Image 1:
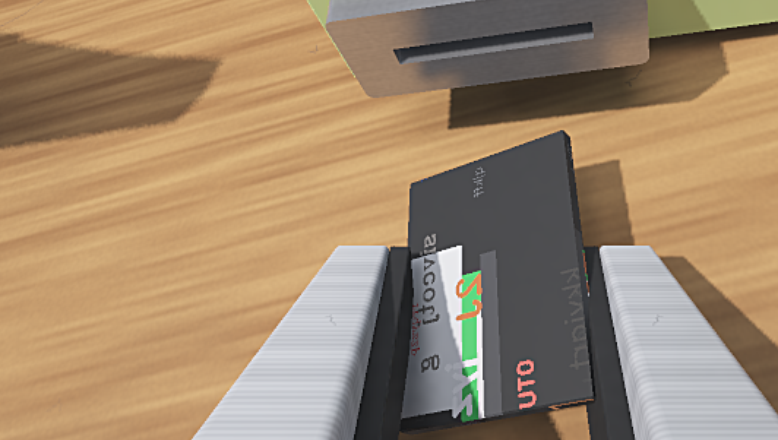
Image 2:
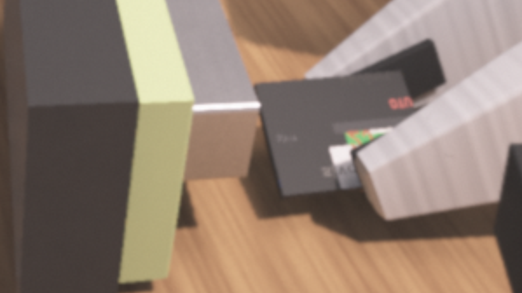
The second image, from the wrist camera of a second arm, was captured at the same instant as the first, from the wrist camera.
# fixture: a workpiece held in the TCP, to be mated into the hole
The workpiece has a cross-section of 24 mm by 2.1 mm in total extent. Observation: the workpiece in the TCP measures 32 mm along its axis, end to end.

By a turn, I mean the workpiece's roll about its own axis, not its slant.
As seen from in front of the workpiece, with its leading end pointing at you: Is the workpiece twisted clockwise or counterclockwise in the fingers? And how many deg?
31.5 deg clockwise
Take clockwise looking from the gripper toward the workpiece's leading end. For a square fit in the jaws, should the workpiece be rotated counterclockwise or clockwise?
clockwise
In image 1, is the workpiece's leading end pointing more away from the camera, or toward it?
away
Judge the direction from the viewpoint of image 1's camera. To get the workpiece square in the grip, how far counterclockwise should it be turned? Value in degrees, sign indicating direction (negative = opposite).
-31.5
